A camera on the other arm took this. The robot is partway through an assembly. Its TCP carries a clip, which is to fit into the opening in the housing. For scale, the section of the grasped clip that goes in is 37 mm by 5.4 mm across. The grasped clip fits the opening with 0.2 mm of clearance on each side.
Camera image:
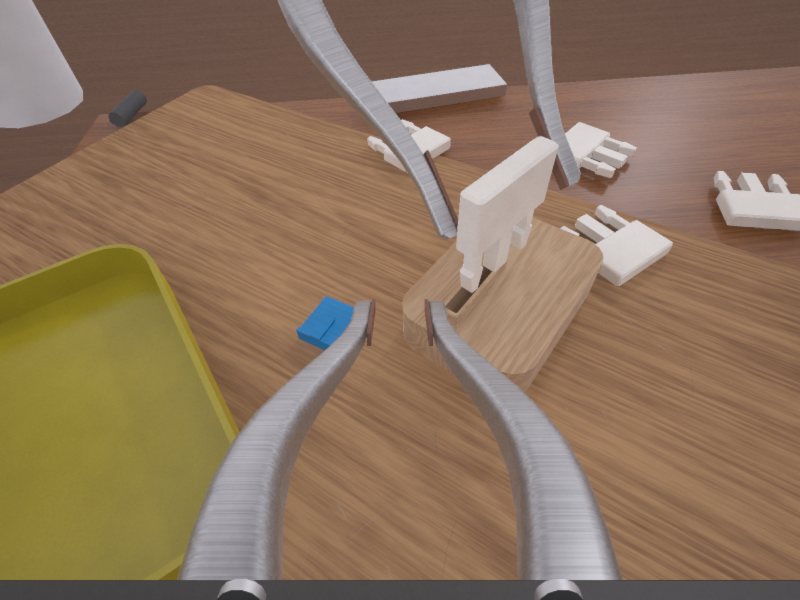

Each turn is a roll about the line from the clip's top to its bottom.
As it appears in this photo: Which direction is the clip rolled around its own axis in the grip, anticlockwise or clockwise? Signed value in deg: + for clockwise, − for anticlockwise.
-21
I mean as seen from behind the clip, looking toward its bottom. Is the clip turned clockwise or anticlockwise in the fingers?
anticlockwise
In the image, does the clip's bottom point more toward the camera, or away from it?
away
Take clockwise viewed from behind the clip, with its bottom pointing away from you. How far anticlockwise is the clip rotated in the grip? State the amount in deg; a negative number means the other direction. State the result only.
21
